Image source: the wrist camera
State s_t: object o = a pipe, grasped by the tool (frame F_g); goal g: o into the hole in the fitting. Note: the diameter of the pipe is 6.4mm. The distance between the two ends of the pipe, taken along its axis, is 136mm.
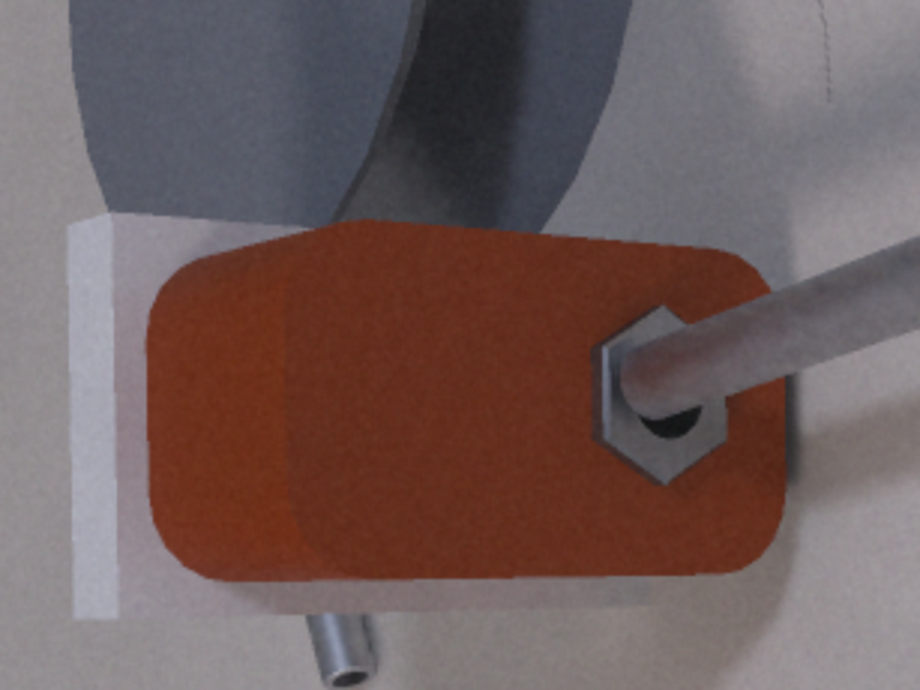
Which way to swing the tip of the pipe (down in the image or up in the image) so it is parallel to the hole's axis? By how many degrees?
Up, 9°
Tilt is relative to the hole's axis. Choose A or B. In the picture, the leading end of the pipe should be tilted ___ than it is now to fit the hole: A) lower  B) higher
B
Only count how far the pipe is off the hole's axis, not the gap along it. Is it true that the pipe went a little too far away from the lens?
No
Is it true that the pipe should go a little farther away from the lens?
Yes
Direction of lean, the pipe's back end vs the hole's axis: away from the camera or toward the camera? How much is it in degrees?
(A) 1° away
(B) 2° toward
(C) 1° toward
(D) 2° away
D
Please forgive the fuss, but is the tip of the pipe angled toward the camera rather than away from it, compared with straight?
Yes
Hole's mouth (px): [668, 394]
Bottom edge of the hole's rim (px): [673, 438]
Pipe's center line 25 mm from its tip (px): [855, 306]
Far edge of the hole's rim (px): [702, 390]
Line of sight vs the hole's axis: 38°
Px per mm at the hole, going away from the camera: 9.4
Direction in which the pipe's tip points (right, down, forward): [-0.59, 0.16, 0.79]
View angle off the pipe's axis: 41°
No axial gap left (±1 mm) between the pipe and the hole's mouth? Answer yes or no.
Yes
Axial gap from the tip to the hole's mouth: 1 mm
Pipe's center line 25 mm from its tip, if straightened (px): [853, 357]
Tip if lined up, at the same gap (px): [673, 394]
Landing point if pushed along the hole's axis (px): [645, 382]
